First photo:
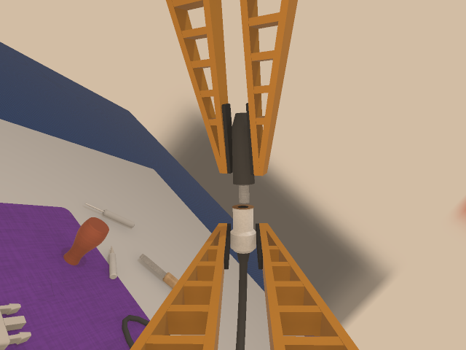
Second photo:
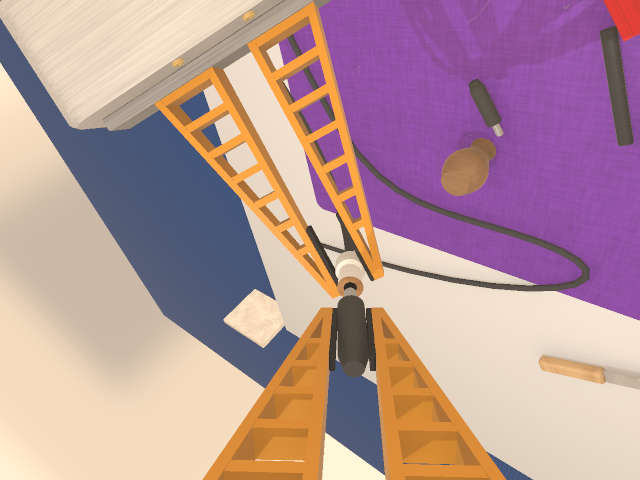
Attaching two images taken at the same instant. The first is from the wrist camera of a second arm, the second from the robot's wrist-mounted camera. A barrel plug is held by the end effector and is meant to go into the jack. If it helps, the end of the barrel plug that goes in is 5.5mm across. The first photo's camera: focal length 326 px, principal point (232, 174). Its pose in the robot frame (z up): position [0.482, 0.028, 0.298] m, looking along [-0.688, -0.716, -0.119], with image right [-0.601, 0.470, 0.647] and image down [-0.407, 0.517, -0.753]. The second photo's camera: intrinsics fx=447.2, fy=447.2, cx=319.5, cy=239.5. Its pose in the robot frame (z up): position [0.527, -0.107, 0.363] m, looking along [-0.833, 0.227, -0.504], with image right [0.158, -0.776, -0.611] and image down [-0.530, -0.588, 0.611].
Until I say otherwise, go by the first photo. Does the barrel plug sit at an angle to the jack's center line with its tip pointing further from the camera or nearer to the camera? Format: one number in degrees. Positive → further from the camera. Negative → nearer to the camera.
-2

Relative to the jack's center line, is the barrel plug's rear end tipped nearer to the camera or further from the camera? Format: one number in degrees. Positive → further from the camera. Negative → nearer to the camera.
2
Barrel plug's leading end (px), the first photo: (244, 203)
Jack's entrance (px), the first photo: (243, 206)
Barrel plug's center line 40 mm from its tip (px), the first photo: (242, 128)
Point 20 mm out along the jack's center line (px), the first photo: (242, 169)
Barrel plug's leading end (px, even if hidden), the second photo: (350, 291)
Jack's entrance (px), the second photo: (350, 287)
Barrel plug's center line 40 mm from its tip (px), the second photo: (353, 353)
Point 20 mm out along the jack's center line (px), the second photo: (350, 314)
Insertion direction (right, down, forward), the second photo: [0.06, -0.44, 0.90]
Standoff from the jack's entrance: 1 mm
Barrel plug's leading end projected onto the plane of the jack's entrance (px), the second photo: (350, 290)
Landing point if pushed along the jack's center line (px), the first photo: (244, 206)

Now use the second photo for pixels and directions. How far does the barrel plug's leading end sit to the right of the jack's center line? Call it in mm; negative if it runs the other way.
0
